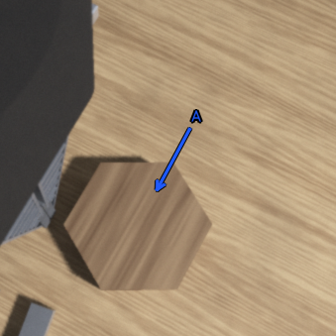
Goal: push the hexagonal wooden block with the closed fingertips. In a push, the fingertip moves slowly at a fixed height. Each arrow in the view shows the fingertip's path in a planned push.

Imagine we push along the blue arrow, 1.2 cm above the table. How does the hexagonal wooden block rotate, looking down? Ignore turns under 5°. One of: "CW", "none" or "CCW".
none
